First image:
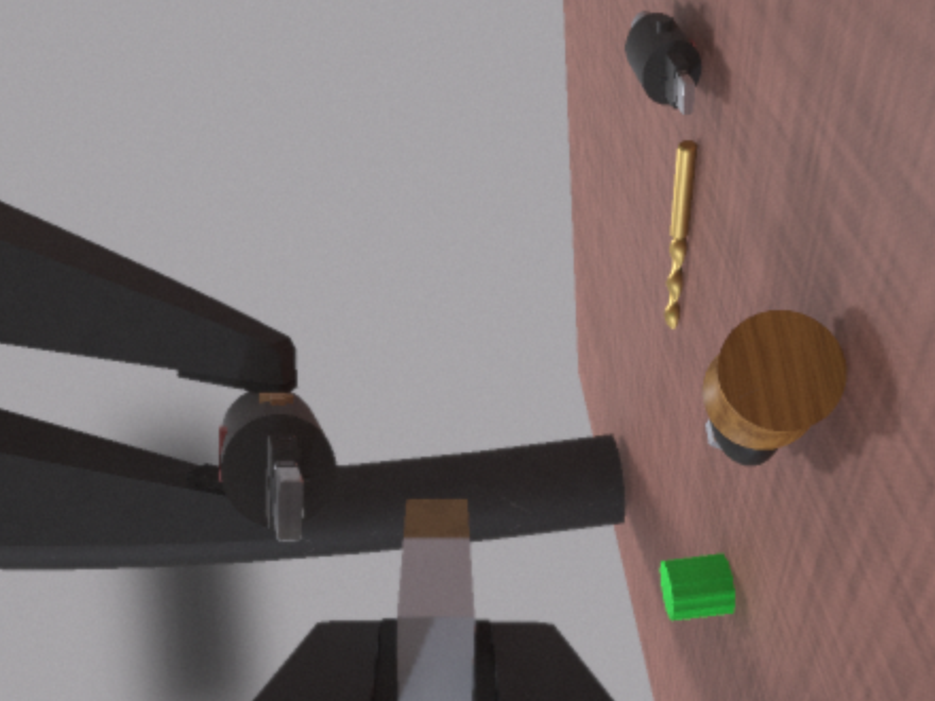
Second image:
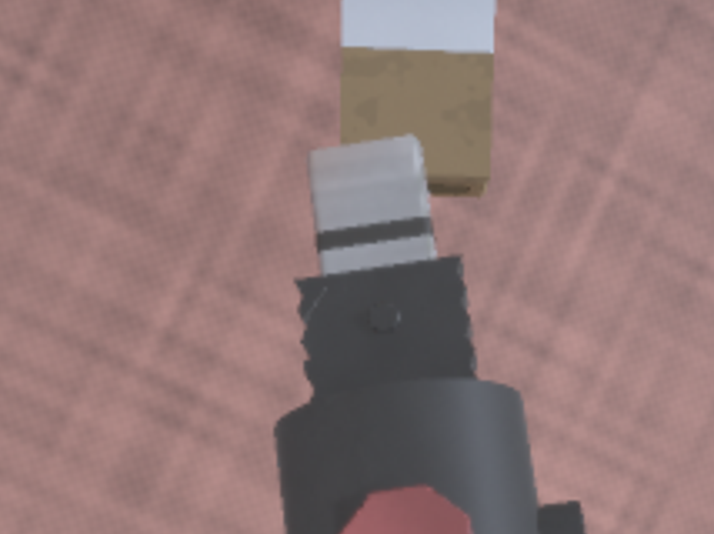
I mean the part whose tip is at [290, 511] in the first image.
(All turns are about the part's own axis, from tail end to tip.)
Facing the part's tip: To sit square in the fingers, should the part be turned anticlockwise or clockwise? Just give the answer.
Anticlockwise
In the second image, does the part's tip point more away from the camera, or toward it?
Away
